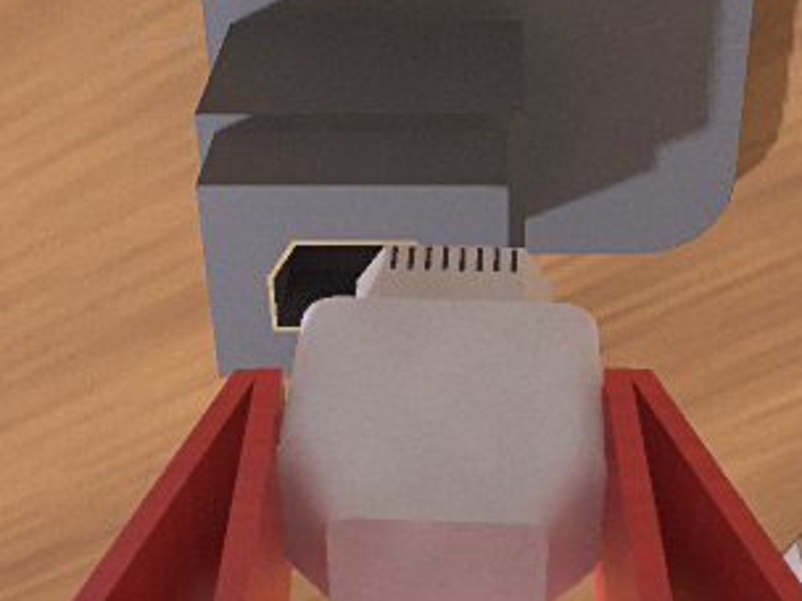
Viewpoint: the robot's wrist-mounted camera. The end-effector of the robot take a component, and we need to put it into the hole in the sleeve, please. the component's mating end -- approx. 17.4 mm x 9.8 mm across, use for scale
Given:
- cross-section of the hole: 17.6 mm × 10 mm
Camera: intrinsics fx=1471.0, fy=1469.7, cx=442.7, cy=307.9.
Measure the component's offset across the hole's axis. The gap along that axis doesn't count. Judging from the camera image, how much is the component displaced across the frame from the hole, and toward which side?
9.5 mm toward the right

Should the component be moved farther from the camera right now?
Yes

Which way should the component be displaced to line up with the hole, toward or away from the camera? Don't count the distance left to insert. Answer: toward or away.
away

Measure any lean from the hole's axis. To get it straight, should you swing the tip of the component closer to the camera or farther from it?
farther
